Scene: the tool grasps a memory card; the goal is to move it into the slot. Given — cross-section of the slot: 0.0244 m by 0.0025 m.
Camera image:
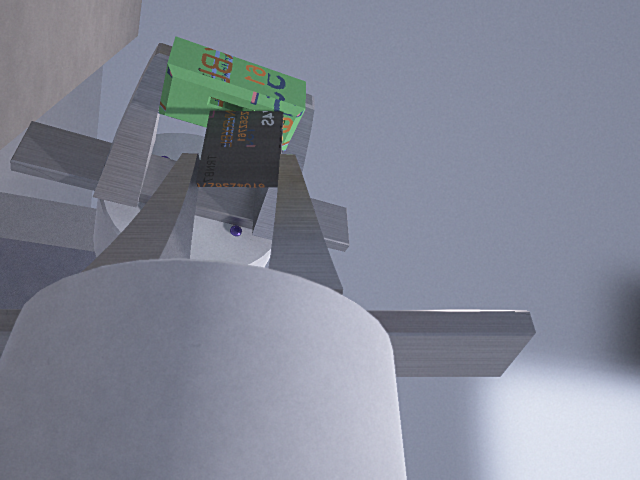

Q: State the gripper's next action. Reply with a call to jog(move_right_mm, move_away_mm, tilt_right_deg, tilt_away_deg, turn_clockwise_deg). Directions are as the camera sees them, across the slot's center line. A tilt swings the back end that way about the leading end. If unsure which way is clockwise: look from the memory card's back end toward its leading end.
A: jog(-0.1, 0.2, 0, 0, 21)
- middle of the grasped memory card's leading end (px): (247, 113)
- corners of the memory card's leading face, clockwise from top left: (209, 110), (283, 111), (283, 116), (210, 115)
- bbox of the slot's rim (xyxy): [209, 98, 283, 126]
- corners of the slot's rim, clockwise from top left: (210, 98), (283, 121), (280, 126), (209, 104)
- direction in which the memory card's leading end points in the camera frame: [-0.01, -0.81, 0.59]
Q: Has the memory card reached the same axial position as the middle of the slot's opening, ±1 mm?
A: yes
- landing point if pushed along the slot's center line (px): (247, 112)
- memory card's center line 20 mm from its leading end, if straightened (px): (241, 156)
